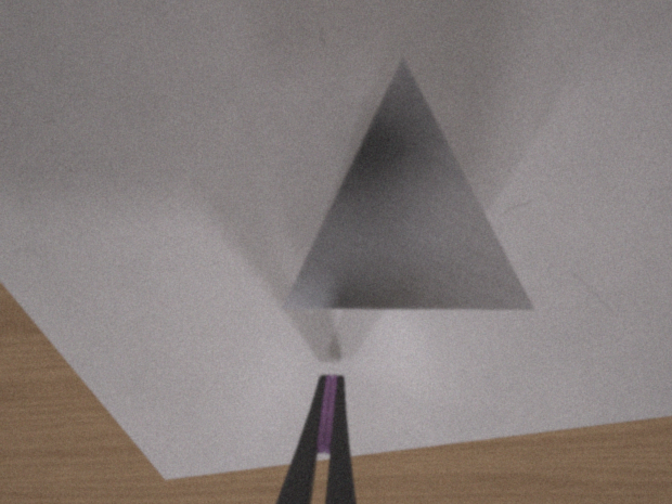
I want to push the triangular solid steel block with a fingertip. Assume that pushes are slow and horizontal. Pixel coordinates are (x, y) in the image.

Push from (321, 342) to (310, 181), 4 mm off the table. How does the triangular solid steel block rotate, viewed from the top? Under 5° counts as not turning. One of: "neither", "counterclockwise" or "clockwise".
clockwise
